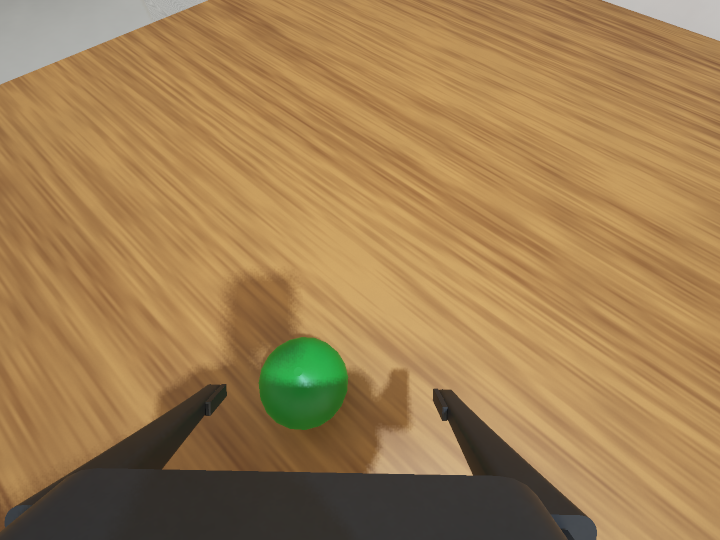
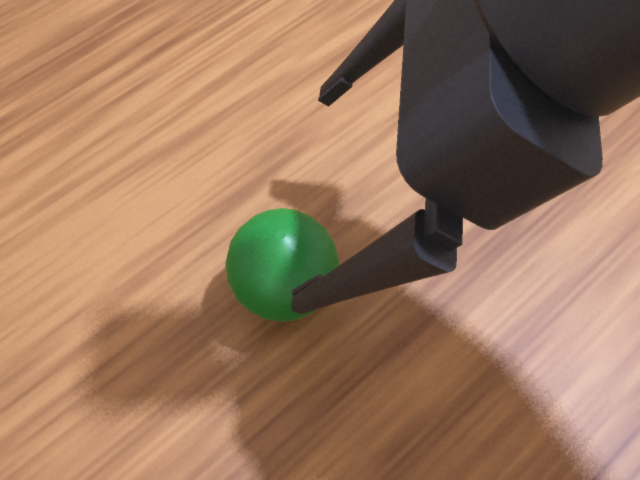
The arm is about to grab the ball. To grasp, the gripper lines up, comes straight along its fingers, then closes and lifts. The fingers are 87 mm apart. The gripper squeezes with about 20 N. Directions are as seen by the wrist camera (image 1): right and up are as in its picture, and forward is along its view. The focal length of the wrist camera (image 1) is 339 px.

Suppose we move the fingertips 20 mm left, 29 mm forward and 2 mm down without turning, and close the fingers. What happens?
It's held firmly, and lifts cleanly.

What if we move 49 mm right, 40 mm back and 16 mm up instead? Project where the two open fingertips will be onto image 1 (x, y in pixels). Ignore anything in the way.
[335, 384] and [619, 390]

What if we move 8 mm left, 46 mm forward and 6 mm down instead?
[244, 371] and [400, 374]

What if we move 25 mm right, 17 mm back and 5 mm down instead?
[276, 419] and [510, 424]

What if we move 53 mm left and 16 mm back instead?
[69, 404] and [301, 409]
